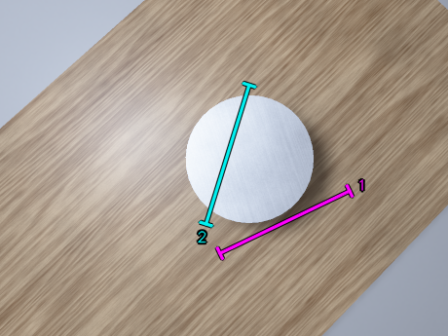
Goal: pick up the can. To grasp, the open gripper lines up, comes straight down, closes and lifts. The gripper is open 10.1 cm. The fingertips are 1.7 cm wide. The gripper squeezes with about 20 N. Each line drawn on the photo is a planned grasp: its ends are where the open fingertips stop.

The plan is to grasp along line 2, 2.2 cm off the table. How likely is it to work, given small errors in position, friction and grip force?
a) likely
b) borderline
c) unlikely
a
